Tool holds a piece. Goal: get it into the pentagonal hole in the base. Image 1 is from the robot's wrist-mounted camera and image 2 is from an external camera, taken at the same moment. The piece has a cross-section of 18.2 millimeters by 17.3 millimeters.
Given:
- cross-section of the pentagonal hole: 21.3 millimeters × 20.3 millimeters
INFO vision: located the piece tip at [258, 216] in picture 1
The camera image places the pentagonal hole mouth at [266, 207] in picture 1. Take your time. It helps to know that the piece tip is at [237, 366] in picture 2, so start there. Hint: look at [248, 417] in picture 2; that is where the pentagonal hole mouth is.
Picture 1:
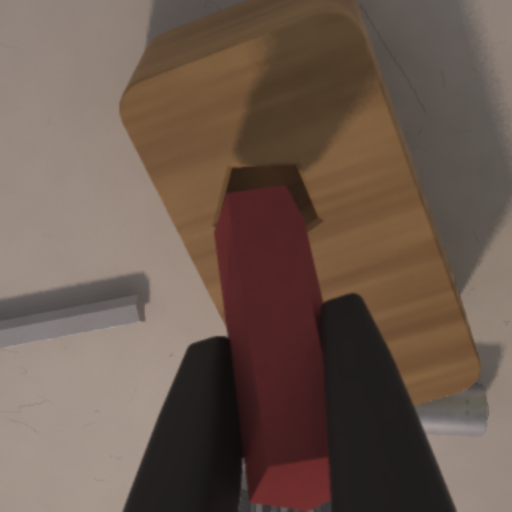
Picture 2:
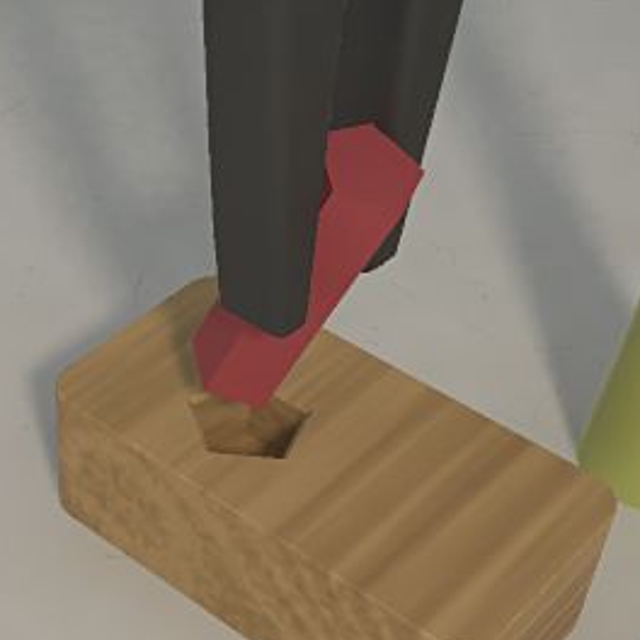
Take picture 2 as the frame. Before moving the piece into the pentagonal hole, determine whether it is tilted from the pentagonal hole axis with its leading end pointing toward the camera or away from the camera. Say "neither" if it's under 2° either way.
away
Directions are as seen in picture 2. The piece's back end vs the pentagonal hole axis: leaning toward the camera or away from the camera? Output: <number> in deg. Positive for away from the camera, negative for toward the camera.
-11
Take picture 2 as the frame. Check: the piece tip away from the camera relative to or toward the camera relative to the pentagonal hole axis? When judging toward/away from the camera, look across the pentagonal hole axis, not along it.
away
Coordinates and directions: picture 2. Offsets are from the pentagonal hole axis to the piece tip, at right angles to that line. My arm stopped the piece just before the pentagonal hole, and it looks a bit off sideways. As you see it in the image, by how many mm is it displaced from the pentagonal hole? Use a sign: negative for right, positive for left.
+3 mm
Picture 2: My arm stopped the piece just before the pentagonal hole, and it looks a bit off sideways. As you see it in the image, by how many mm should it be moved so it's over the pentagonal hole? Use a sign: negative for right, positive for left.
-3 mm
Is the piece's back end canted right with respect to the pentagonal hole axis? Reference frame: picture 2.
yes
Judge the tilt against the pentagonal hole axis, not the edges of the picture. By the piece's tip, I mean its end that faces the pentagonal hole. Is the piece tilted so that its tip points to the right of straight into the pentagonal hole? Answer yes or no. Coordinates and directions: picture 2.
no
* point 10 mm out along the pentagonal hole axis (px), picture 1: [265, 230]
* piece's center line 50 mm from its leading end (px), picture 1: [301, 450]
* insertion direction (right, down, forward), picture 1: [0.01, -0.45, 0.89]
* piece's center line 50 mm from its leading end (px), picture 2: [354, 190]
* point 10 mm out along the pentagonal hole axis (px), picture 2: [252, 378]
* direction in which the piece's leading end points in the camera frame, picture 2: [-0.28, 0.52, 0.81]
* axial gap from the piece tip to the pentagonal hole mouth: 10 mm
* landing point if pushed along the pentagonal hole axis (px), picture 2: [233, 408]
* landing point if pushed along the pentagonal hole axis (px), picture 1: [260, 192]
